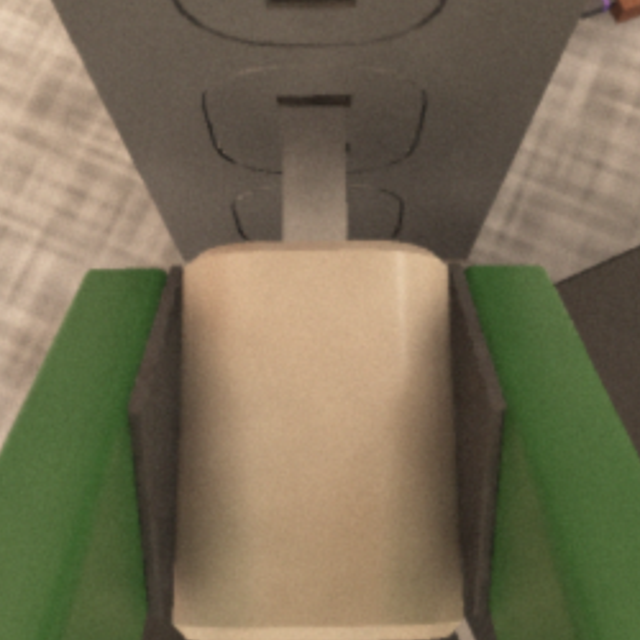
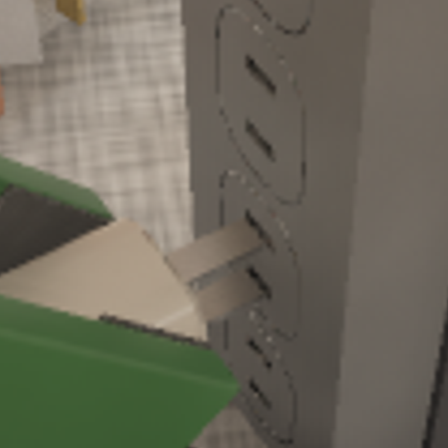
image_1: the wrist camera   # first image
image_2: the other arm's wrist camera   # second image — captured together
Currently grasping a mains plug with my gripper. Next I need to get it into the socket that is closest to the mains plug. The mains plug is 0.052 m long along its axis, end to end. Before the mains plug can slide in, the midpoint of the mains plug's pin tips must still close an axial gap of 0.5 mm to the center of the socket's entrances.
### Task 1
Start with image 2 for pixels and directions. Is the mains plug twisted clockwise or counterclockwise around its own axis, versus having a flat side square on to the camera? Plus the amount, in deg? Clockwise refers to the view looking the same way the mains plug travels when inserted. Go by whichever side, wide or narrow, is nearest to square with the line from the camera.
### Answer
35° counterclockwise
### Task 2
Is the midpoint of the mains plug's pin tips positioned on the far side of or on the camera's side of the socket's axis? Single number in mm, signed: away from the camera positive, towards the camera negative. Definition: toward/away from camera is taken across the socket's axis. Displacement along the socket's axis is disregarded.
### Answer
0.0
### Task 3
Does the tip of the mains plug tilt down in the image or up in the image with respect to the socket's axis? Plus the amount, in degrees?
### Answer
0°
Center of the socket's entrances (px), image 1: (315, 126)
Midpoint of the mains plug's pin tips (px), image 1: (315, 130)
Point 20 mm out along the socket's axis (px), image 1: (316, 303)
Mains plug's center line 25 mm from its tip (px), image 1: (316, 355)
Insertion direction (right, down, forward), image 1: [-0.01, -0.96, 0.28]
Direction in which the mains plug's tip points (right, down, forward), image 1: [-0.01, -0.96, 0.28]
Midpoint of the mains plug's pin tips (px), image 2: (256, 257)
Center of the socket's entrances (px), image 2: (259, 256)
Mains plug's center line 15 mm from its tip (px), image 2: (175, 297)
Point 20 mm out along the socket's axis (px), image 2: (151, 309)
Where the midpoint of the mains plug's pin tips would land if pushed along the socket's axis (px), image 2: (259, 256)
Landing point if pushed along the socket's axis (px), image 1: (314, 126)
